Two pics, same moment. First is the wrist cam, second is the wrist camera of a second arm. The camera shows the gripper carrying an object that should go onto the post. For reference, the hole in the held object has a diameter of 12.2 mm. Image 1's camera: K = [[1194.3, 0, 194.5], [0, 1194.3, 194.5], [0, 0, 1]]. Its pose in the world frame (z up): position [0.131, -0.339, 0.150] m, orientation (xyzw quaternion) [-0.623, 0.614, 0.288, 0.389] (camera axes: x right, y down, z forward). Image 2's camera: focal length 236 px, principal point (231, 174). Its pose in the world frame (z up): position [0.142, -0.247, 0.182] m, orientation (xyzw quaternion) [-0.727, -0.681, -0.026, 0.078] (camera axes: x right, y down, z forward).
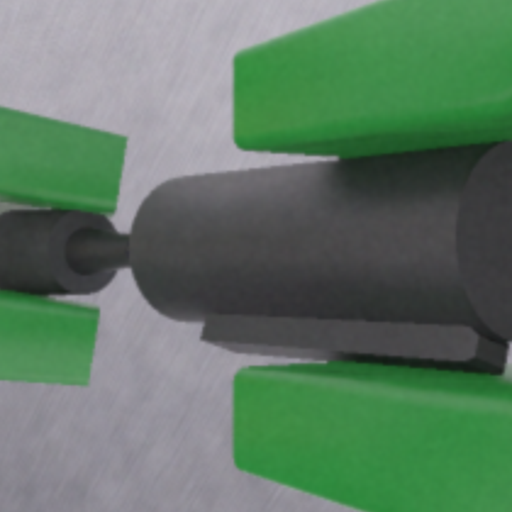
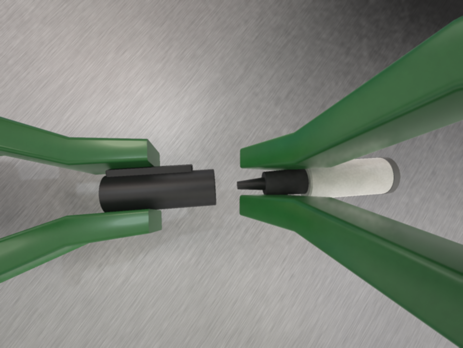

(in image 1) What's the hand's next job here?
It's lined up and straight, so push it straight on.
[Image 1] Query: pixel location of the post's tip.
(138, 250)
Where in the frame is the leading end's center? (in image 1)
(188, 249)
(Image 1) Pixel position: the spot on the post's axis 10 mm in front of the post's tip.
(194, 248)
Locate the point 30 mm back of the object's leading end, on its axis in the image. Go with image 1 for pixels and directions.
(410, 243)
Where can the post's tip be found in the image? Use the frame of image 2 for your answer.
(237, 185)
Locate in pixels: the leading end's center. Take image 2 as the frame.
(215, 187)
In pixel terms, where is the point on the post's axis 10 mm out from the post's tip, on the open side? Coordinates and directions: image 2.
(212, 187)
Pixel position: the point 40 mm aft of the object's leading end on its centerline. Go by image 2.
(110, 194)
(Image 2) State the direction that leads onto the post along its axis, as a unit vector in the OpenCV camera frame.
[0.99, -0.06, 0.10]
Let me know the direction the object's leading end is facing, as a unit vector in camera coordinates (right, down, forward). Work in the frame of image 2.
[0.99, -0.06, 0.10]
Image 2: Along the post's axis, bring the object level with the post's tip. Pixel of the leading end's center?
(237, 185)
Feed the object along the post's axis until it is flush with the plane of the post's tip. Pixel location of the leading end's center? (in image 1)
(138, 250)
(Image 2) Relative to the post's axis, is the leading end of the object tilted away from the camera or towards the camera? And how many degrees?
0°
